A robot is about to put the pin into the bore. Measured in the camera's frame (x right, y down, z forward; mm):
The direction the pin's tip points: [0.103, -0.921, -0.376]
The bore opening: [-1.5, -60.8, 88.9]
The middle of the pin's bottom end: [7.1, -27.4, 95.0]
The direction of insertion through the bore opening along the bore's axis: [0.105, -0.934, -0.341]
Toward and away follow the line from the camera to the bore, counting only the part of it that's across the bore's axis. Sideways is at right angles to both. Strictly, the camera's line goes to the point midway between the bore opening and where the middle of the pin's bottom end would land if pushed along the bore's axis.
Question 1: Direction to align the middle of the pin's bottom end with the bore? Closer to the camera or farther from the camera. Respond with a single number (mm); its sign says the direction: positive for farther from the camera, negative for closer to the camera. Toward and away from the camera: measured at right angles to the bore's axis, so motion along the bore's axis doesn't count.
5.5
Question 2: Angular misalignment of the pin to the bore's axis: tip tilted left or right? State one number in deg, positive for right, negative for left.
0
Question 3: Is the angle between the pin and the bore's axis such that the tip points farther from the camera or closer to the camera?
closer
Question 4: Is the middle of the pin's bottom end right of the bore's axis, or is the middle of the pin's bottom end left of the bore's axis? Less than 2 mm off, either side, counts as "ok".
right
